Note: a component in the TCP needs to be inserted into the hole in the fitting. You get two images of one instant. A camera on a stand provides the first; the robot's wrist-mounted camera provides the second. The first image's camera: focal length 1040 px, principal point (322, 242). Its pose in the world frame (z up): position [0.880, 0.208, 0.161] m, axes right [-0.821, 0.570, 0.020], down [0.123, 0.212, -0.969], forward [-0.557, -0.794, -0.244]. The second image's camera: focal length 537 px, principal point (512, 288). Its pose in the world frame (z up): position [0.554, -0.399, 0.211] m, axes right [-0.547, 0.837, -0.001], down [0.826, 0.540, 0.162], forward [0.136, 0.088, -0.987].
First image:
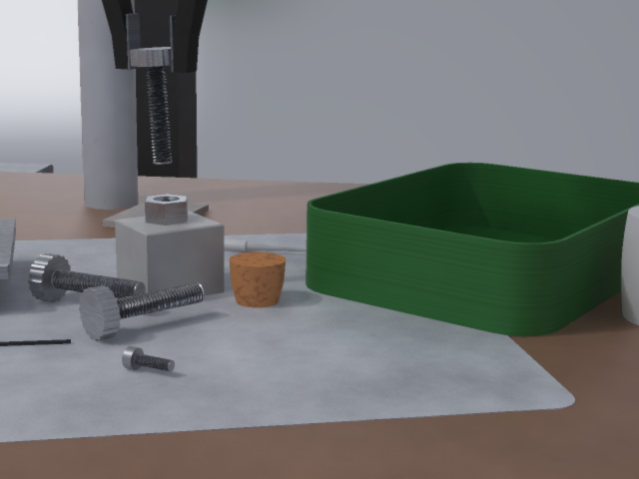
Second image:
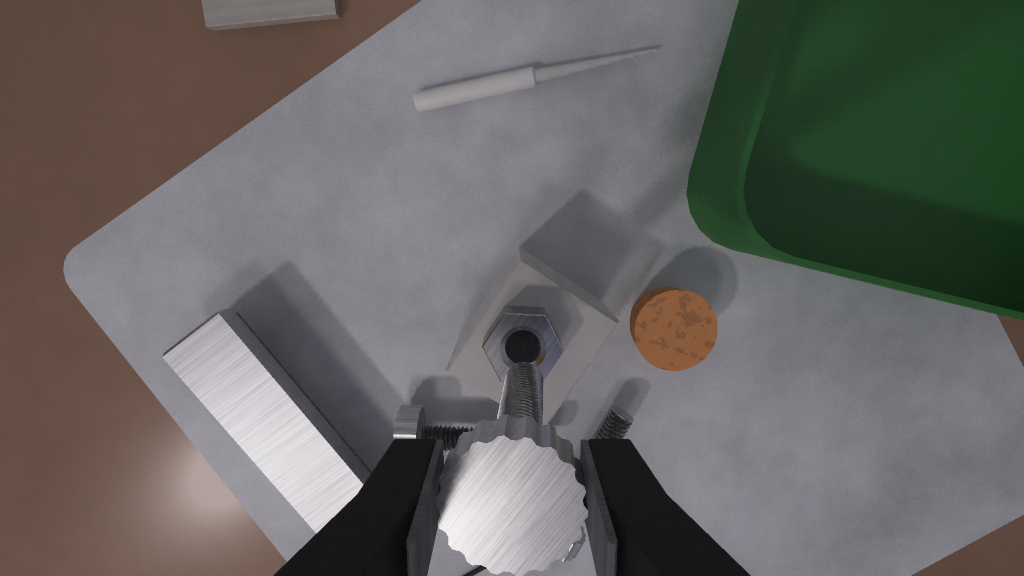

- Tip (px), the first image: (162, 162)
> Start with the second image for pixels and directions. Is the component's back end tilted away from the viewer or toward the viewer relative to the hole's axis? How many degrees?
Away, 1°
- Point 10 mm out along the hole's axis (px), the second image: (523, 357)
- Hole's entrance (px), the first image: (166, 198)
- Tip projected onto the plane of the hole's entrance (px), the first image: (163, 199)
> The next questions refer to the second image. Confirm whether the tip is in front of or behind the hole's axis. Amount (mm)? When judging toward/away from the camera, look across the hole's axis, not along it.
Behind, 3 mm
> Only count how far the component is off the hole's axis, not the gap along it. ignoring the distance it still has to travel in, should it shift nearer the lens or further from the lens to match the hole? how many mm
nearer the lens, 3 mm
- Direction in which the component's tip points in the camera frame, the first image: [0.04, 0.97, 0.24]
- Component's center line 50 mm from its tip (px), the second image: (515, 457)
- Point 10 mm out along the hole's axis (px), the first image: (166, 182)
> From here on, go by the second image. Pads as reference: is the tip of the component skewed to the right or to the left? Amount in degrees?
Right, 3°
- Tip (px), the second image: (524, 379)
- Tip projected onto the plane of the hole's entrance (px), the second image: (522, 357)
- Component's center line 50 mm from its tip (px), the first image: (156, 80)
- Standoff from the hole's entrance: 23 mm
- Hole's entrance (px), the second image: (523, 349)
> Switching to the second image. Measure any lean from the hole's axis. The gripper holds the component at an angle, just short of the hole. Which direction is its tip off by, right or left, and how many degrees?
Right, 3 degrees
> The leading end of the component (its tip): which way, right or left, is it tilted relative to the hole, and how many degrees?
Right, 3°
